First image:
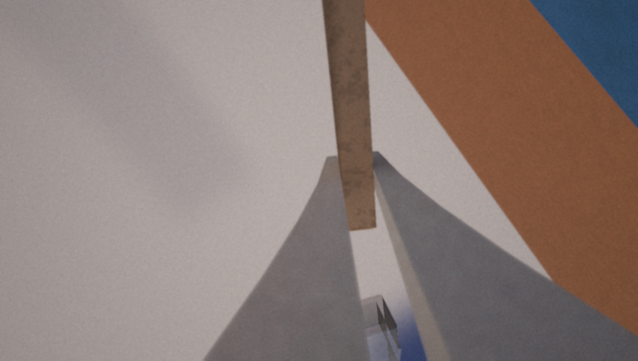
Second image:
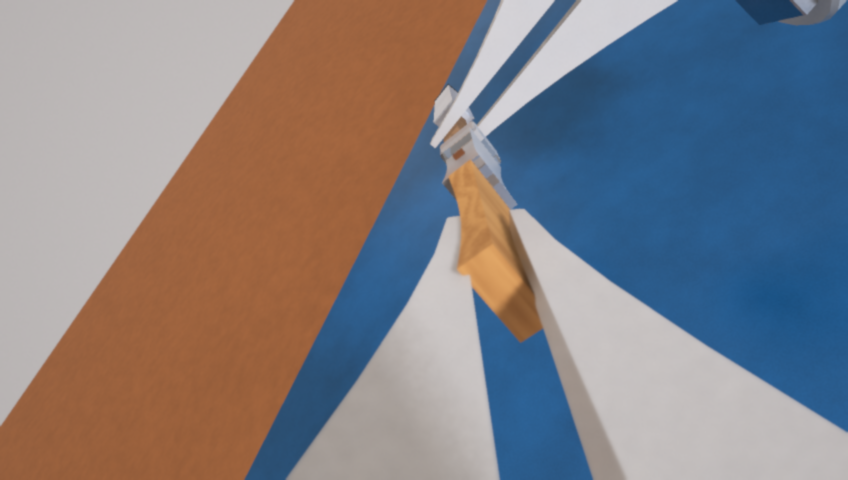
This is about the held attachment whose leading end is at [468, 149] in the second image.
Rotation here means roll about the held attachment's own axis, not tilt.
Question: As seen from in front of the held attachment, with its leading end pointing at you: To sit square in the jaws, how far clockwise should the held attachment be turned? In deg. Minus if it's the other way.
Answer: -31.5
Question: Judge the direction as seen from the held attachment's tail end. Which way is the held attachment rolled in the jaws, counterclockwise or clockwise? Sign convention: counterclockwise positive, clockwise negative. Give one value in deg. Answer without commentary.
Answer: 31.5
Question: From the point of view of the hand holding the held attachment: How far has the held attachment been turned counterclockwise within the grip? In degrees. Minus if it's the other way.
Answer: 31.5
